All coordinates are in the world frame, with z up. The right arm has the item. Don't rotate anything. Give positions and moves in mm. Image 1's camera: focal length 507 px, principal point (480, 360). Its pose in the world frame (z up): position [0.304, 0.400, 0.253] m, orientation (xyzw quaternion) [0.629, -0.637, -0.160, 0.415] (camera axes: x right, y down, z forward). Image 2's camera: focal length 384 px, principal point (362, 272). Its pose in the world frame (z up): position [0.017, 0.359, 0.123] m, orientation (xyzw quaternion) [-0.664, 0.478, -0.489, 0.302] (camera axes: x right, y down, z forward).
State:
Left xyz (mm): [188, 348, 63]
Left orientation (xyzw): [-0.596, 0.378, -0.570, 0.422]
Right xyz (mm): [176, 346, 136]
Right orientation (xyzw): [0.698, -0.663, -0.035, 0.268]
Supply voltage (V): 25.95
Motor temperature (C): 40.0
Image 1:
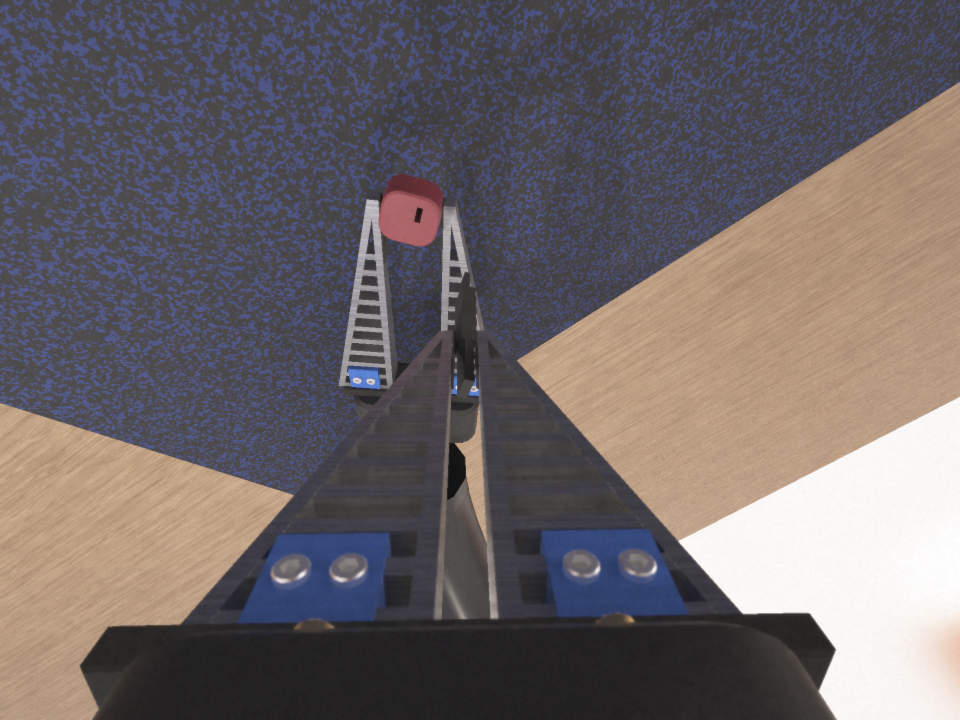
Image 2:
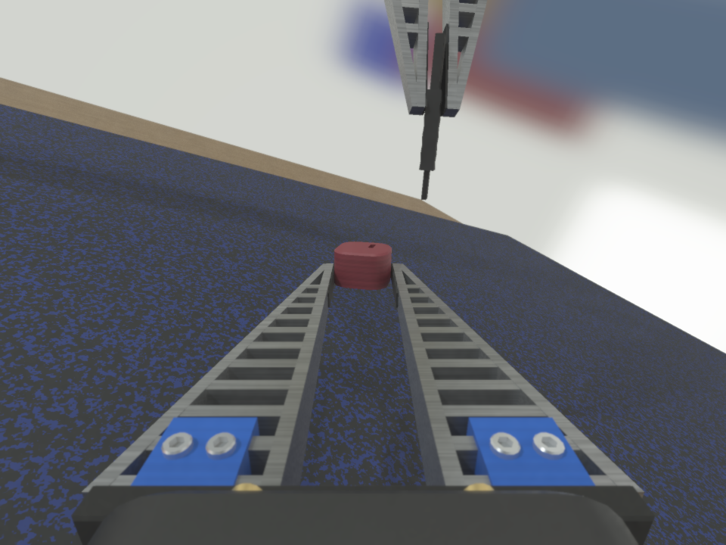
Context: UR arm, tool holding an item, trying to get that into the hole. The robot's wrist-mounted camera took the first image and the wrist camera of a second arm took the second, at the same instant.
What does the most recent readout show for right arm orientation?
[0.698, -0.663, -0.035, 0.268]
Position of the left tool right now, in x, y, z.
[188, 348, 63]
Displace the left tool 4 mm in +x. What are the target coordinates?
[192, 348, 63]
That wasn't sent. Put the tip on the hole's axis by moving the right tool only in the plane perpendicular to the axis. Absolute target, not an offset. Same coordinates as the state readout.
[188, 366, 128]
